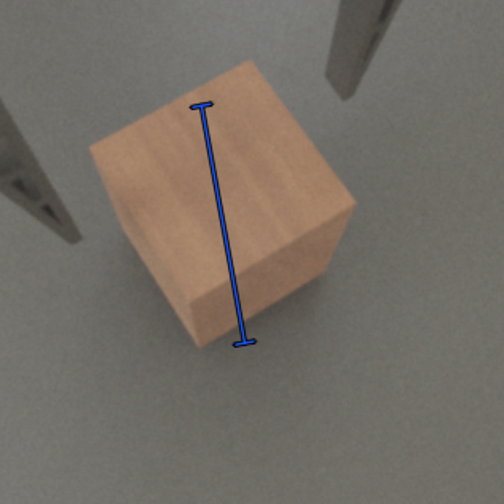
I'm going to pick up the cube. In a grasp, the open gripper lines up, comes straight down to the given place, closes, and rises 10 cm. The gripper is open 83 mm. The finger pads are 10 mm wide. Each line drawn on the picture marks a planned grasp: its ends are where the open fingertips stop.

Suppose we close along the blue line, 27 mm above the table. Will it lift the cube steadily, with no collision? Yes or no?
Yes
